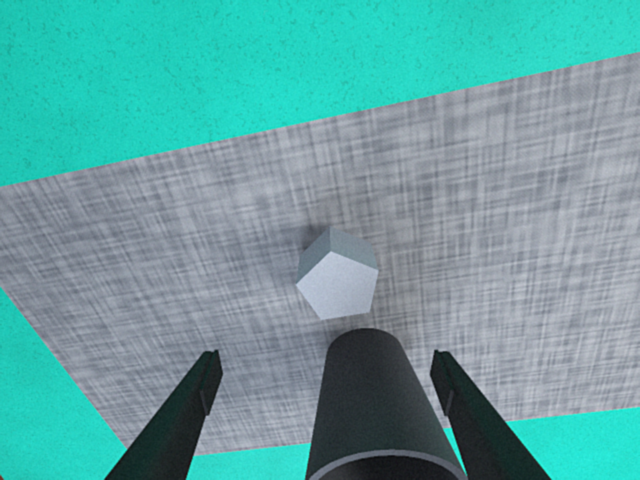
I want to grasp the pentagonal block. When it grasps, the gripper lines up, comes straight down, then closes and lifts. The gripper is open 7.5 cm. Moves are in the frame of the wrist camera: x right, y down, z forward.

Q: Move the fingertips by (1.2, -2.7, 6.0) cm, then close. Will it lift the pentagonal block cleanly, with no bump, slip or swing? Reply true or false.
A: true

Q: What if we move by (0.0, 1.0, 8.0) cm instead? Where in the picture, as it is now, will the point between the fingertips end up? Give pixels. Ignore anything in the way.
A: (323, 327)

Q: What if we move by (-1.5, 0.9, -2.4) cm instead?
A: (275, 424)

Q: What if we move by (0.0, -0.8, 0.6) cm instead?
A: (325, 333)

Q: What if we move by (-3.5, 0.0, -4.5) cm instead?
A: (167, 442)
